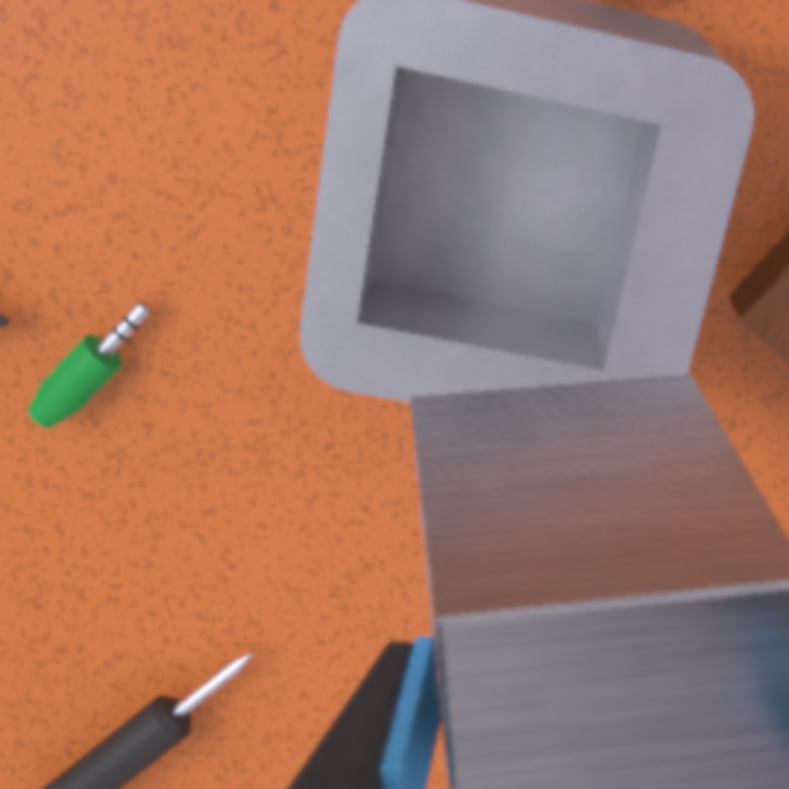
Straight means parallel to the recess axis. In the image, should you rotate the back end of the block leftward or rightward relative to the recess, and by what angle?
Leftward, 7°

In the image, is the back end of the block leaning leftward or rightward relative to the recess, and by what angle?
Rightward, 7°

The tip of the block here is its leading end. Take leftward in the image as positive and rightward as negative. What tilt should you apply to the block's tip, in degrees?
-7°

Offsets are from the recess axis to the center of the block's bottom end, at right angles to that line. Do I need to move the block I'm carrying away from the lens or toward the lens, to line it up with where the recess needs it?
I need to move it toward the lens.

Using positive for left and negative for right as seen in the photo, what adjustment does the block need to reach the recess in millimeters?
+7.2 mm

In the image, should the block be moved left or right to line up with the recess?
Left

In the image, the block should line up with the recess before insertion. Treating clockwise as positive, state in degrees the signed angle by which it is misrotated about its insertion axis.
-14°

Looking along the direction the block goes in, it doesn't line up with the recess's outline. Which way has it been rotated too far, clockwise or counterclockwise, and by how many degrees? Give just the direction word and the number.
counterclockwise 14

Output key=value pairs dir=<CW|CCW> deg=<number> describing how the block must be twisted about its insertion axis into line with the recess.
dir=CW deg=14

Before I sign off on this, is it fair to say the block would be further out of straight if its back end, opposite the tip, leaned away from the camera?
Yes

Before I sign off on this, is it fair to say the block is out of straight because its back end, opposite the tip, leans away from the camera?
Yes
